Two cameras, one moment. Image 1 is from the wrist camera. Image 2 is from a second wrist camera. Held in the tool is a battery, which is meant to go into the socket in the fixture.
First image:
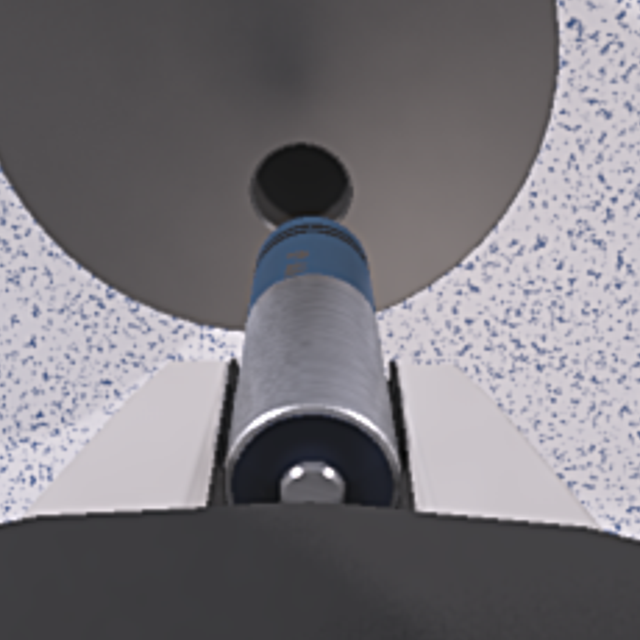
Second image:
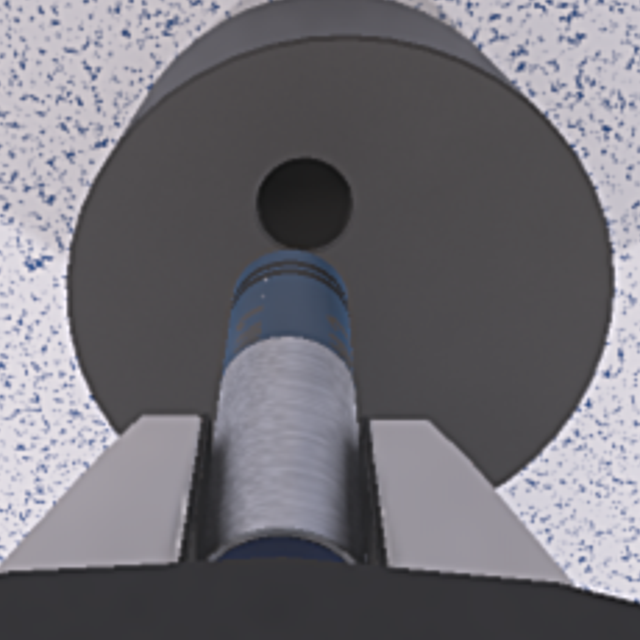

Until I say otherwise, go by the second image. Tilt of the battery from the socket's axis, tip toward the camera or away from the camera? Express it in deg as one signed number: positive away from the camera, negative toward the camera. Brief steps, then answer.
Tip at (290, 300)
30 mm back along its center line: (285, 446)
If it were straight, that would be at (289, 423)
The difference has a component of 23.6 px away from the camera
At about 8.76 px/mm, that's 23.6 / 8.76 = 2.7 mm
Its back end leans asin(2.7 / 30) = 5° that way, so its tip points toward the camera
Answer: -5

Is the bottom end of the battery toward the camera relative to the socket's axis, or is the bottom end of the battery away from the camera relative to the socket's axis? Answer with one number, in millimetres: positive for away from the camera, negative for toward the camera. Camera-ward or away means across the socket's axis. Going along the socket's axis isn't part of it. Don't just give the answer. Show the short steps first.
The second image: tip at (290, 300), socket at (304, 205)
The first image: tip at (312, 270), socket at (301, 191)
Let g be the gap along the axis, d the offset away from the second image's camera, and s the offset to the right in the second image
s ≈ -2.1 mm
In the second image it looks 11.7 mm out along the axis: 0.32 g + 0.95 d + 0.02 s = 11.7
In the first image it looks 9.8 mm out along the axis: 0.36 g - 0.93 d + 0.07 s = 9.8
Solving: g = 31.8 mm, d = 1.6 mm
Answer: 1.6
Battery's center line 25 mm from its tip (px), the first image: (312, 353)
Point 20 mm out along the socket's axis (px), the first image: (298, 243)
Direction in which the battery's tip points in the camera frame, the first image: [0.01, -0.32, 0.95]
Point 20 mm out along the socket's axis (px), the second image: (305, 252)
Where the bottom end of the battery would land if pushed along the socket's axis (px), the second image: (291, 216)
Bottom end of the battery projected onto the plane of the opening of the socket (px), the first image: (314, 182)

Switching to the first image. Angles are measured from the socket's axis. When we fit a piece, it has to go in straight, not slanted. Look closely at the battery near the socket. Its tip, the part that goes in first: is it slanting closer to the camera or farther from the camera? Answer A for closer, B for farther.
B
